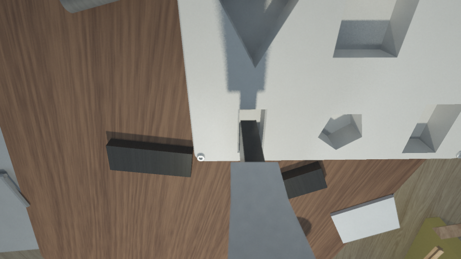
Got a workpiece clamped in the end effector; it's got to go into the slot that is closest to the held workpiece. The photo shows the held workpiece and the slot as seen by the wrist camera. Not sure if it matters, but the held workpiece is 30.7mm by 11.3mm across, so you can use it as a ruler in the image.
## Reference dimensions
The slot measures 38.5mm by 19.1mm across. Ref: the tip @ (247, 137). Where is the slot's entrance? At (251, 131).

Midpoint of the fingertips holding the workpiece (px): (252, 193)
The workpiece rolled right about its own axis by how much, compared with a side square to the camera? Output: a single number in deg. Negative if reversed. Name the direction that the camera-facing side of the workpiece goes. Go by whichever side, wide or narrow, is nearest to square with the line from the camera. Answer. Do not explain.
9
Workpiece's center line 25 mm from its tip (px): (250, 158)
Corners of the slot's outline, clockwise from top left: (239, 110), (265, 110), (261, 151), (238, 151)
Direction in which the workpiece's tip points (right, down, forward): [-0.02, -0.54, 0.84]
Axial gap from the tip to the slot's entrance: 7.4 mm
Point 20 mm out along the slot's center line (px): (253, 147)
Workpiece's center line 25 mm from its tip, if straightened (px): (250, 159)
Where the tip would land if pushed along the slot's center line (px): (246, 131)
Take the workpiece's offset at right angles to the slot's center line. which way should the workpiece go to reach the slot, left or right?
right
